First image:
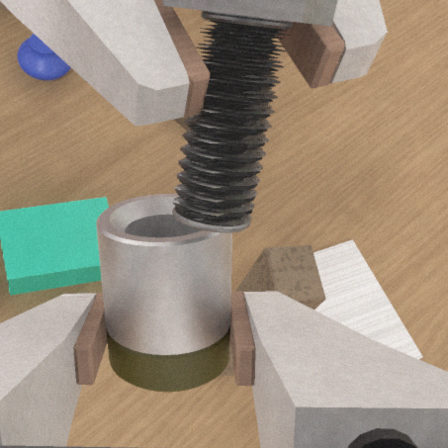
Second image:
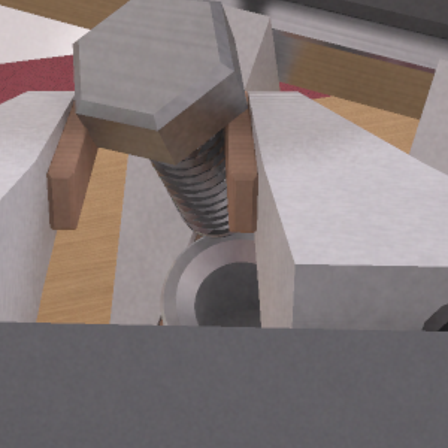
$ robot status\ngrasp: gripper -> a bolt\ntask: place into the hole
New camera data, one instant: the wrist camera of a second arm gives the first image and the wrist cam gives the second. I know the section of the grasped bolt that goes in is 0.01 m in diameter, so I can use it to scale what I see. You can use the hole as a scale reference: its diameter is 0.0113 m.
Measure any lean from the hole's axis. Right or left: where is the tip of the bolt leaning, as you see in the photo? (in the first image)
left
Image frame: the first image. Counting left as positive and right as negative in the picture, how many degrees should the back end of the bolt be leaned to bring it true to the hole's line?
10°
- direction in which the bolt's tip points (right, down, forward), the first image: [-0.11, 0.89, 0.44]
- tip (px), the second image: (220, 203)
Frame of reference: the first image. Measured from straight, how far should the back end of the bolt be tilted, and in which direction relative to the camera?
4°, toward the camera
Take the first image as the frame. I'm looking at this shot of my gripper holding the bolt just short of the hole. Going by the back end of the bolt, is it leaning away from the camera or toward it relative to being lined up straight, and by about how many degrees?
Away from the camera, 4°
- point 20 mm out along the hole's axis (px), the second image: (232, 212)
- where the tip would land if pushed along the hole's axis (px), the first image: (210, 241)
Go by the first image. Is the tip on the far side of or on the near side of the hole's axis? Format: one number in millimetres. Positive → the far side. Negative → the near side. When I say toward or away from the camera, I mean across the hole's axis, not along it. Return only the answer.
-9
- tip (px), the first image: (210, 219)
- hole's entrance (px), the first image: (163, 215)
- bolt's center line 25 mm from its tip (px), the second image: (160, 79)
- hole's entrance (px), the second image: (241, 298)
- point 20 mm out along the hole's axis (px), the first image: (158, 63)
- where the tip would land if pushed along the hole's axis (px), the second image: (221, 215)
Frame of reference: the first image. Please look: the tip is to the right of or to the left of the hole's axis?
right
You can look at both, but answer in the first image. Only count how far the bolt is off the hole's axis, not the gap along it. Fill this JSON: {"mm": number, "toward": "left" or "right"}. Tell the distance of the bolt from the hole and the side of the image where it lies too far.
{"mm": 6, "toward": "right"}
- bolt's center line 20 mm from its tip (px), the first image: (241, 43)
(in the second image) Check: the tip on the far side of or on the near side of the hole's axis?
far side
